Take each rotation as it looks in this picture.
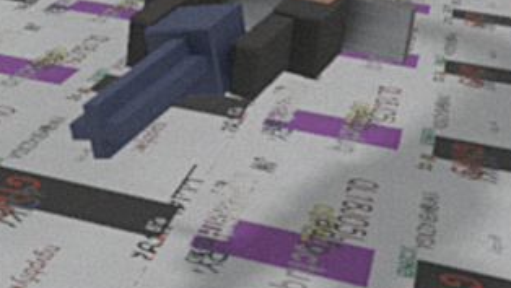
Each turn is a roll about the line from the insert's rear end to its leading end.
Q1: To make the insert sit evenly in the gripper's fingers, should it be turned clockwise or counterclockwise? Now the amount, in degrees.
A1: 17.1° clockwise
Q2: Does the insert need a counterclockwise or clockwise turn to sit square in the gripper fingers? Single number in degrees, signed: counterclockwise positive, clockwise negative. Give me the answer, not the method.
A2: -17.1
